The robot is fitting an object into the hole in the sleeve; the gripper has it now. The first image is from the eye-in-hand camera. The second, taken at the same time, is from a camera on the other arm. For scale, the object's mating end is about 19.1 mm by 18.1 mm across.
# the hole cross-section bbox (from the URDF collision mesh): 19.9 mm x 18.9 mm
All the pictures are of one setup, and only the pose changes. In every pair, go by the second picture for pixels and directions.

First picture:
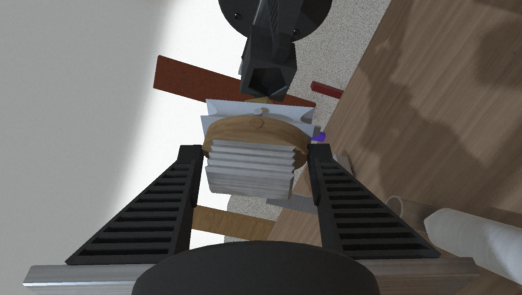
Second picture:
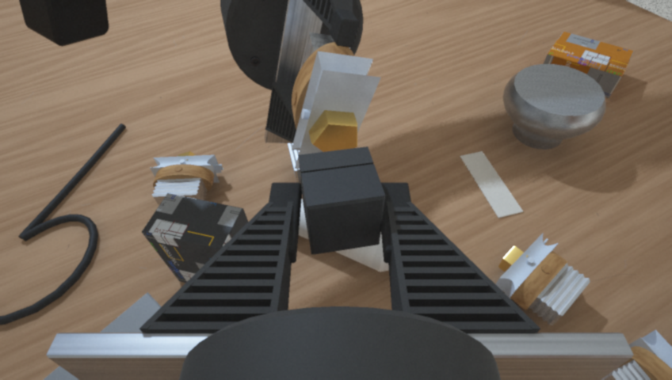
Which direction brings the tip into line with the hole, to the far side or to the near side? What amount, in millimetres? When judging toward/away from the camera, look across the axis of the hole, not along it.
Far side, 1.3 mm

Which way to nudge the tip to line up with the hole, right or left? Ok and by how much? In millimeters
Left, 4.7 mm

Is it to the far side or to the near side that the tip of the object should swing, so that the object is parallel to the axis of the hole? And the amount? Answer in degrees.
Near side, 6°

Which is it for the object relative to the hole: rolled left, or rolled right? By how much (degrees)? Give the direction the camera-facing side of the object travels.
Right, 15°
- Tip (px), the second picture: [337, 140]
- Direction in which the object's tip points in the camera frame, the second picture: [0.20, 0.78, -0.59]

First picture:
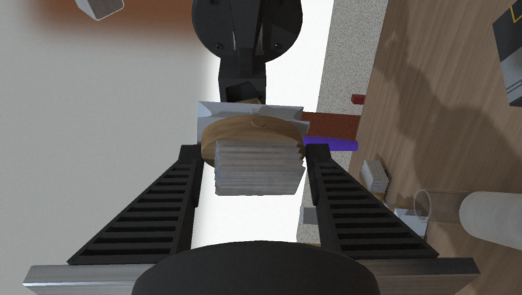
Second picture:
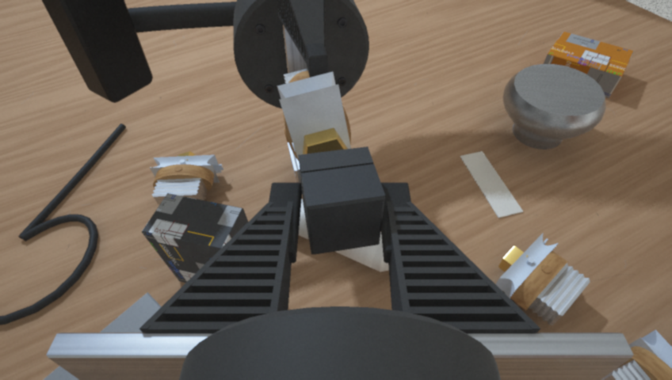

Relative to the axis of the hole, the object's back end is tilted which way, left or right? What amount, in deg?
Left, 1°

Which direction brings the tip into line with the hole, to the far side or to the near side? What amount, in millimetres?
Near side, 2.8 mm

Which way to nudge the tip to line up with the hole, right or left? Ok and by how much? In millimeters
Right, 1.1 mm

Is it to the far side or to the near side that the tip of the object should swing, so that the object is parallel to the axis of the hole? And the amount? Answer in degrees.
Far side, 6°

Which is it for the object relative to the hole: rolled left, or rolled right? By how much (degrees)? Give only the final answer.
Left, 9°
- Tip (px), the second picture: [326, 159]
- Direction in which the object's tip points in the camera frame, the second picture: [0.19, 0.63, -0.75]

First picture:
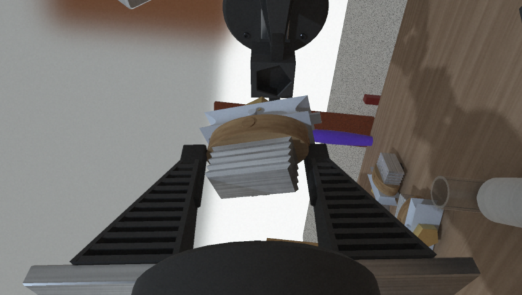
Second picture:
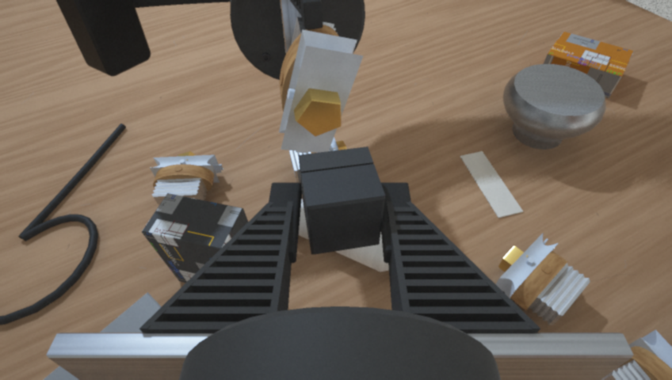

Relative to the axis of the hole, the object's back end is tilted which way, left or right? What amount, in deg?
Right, 1°

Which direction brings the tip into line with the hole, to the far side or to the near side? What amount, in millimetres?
Far side, 5.7 mm

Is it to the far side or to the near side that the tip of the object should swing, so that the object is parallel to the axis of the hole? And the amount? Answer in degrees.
Near side, 4°

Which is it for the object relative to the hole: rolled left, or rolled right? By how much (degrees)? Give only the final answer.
Right, 16°
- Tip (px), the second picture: [321, 118]
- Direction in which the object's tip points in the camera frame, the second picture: [0.18, 0.76, -0.63]
